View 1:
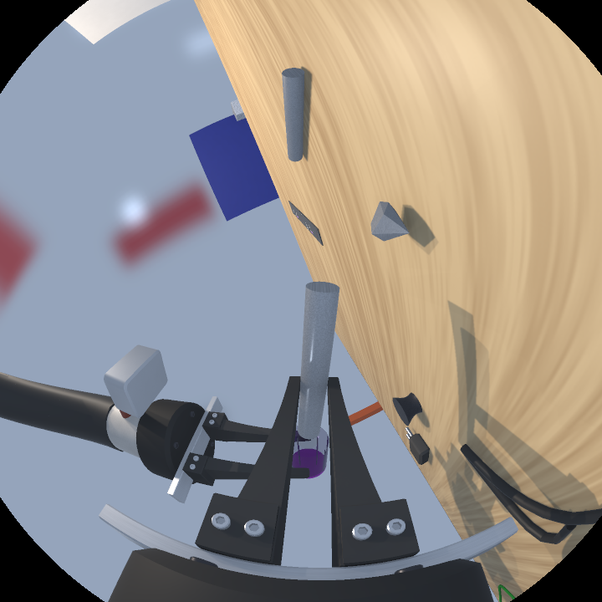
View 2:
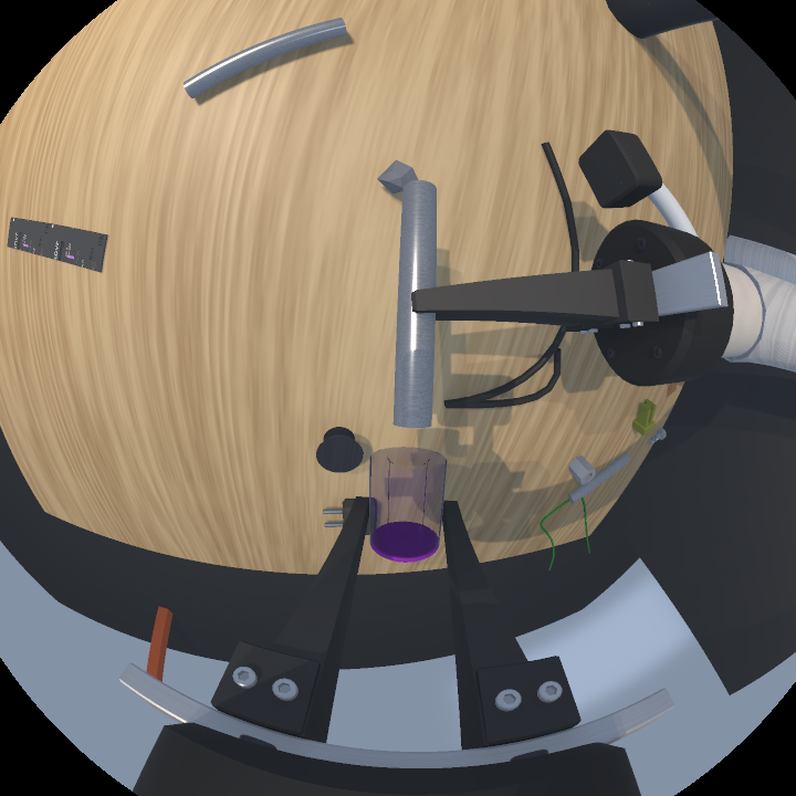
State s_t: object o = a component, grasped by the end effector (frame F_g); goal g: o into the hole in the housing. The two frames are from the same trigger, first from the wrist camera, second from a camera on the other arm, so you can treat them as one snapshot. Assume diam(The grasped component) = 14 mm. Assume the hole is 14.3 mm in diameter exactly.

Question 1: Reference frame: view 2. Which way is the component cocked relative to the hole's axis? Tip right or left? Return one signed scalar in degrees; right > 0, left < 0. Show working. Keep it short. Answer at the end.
Tip at [412, 424]
50 mm back along its center line: [417, 288]
If it were straight, that would be at [418, 286]
The difference has a component of 0.9 px left
At about 2.76 px/mm, that's 0.9 / 2.76 = 0.3 mm
Its tail end leans asin(0.3 / 50) = 0° that way
Answer: 0
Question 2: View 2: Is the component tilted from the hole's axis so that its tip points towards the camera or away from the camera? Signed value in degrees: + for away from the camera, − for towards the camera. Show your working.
If it were straight, the component would be seen about 77° from end-on
It's seen about 81° from end-on
Its tail end leans 81 - 77 = 4° away from the camera, so its tip points towards the camera
Answer: -4
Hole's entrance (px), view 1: [307, 439]
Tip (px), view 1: [308, 430]
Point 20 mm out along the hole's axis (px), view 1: [307, 422]
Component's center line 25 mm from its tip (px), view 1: [311, 405]
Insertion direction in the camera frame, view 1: [0.01, 0.93, 0.36]
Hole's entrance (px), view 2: [408, 457]
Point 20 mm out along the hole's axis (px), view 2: [410, 404]
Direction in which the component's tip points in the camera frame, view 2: [-0.03, 1.00, 0.04]
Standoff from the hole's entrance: 12.5 mm
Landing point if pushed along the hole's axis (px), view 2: [411, 457]
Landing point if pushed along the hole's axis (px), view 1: [309, 440]
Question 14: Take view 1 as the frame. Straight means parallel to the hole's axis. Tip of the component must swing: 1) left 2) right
2
